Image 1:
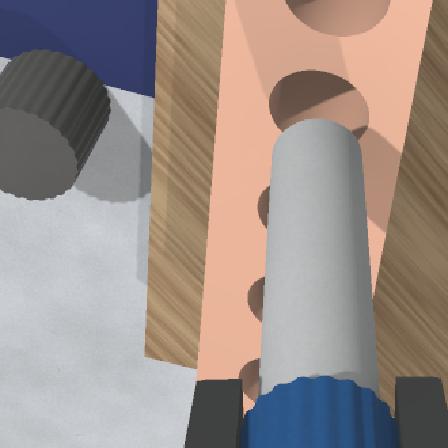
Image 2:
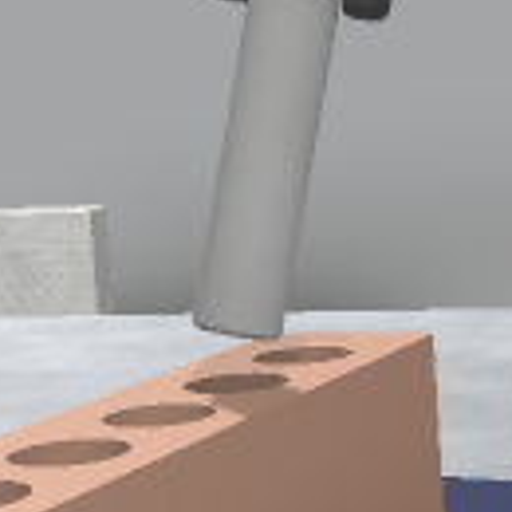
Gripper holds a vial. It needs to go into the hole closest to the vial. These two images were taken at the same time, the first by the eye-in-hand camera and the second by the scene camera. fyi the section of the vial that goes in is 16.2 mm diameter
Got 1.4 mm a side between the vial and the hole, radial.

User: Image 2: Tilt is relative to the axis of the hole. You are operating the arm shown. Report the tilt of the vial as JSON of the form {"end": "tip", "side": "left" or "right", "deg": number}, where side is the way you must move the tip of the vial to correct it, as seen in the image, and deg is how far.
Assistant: {"end": "tip", "side": "right", "deg": 14.1}
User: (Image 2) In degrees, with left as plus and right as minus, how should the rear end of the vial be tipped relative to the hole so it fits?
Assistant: +14.1°
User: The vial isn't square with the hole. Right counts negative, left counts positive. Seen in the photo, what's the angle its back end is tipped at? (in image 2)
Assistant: -14.1°
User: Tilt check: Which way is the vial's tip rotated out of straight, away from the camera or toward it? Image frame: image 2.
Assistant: The tip is rotated 4.2° toward the camera.
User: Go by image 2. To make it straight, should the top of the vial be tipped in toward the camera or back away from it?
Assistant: It should be tipped 4.2 degrees in toward the camera.
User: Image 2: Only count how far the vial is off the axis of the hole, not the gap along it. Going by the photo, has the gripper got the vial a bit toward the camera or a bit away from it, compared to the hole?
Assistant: A bit toward the camera, 2.5 mm.
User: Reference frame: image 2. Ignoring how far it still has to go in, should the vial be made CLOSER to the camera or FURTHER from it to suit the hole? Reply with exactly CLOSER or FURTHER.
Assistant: FURTHER
